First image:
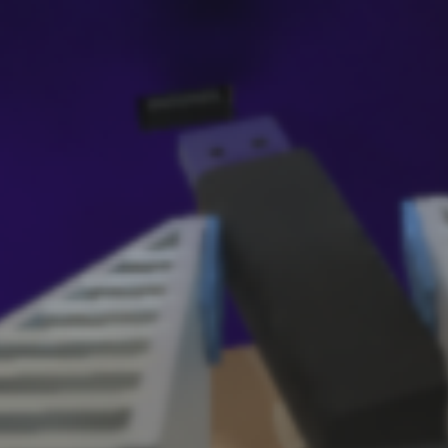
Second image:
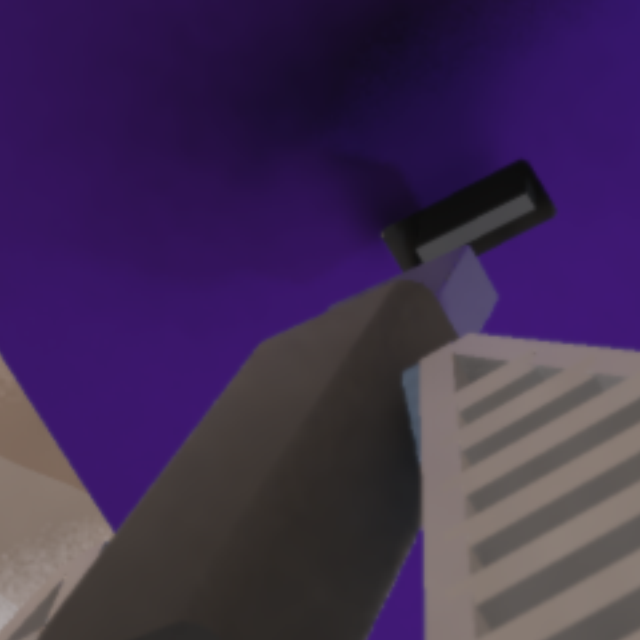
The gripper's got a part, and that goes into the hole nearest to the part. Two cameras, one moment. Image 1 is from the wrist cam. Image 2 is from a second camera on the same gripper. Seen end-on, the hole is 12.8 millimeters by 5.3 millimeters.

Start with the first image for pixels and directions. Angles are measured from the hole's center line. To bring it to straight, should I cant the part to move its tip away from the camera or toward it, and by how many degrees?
Tip away from the camera, 5.9°

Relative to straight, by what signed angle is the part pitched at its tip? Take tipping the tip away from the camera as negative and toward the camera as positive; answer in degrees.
+5.9°

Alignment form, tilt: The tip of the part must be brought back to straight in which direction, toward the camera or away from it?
The tip must be brought back 5.9° away from the camera.

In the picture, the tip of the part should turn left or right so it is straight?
right

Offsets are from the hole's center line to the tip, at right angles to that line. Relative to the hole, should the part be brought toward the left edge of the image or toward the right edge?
It should be brought toward the left edge.

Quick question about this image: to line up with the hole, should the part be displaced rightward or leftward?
It should be displaced leftward.

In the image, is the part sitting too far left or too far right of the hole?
Right
